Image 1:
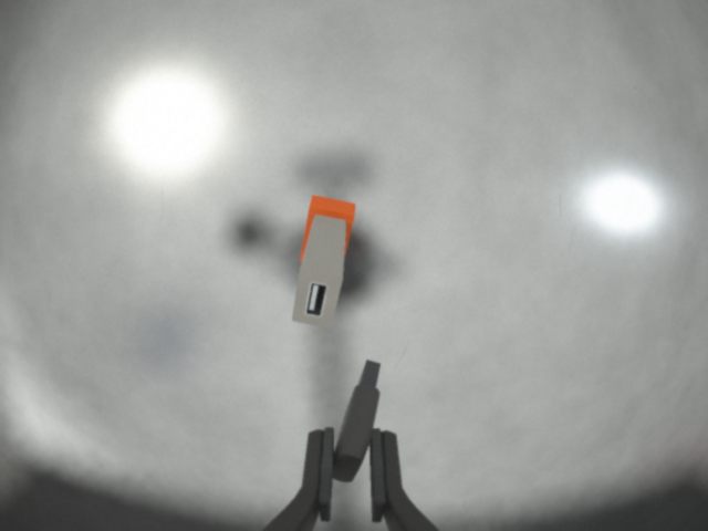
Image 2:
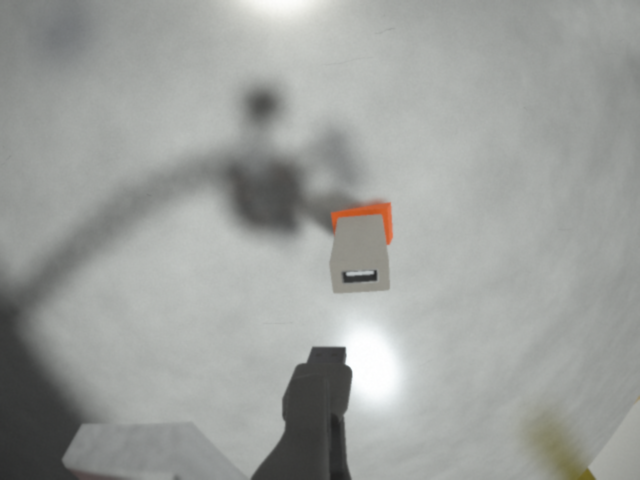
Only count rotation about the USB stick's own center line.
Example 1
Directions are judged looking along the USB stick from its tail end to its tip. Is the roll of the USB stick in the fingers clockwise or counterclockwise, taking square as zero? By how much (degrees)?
clockwise, 11°
